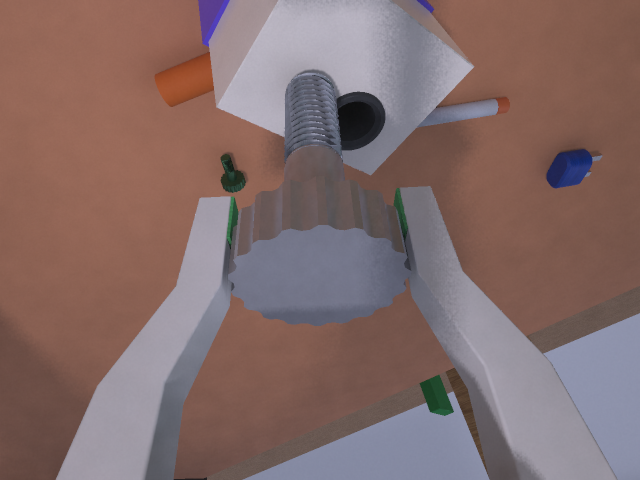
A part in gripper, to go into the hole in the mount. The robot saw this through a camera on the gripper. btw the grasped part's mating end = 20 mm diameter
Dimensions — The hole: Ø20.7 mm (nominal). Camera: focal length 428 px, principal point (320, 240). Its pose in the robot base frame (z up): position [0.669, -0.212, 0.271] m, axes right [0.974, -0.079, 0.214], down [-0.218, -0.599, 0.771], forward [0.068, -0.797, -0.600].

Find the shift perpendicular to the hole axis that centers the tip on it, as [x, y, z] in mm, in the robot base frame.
[17.8, -20.7, 0.0]
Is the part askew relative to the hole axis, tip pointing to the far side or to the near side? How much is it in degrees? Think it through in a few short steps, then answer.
Tip at (310, 93)
50 mm back along its center line: (314, 183)
If it were straight, that would be at (341, 181)
The difference has a component of 7.1 px to the near side
At about 2.18 px/mm, that's 7.1 / 2.18 = 3.3 mm
Its rear end leans asin(3.3 / 50) = 4° that way, so its tip points to the far side
So: far side, 4 degrees
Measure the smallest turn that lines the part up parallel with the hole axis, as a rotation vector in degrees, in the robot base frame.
[1, 10, 0]
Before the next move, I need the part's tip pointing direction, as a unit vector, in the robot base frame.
[0.17, -0.02, -0.99]
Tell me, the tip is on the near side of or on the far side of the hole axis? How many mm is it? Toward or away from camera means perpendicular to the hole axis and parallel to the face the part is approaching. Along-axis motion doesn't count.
near side, 24.5 mm
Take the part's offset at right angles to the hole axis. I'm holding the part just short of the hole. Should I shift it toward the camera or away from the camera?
I should shift it away from the camera.
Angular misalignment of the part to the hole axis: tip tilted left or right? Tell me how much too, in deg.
right, 9 degrees
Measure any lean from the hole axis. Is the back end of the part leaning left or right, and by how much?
Left, 9°
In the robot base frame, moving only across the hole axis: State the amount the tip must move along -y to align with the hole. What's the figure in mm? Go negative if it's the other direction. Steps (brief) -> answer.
Move right ≈ 11.9 mm, along [0.97, 0.26, 0.00]
Move to the far side ≈ 24.5 mm, along [0.26, -0.97, 0.00]
y: 11.9 × 0.26 + 24.5 × -0.97 = -20.7 mm
So: 20.7
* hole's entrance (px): (353, 124)
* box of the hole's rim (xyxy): [330, 104, 376, 143]
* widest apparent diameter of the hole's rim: 48 px
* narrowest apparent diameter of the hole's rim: 37 px
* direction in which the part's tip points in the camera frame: [-0.04, -0.78, 0.62]
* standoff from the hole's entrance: 1.7 mm
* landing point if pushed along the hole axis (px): (309, 91)
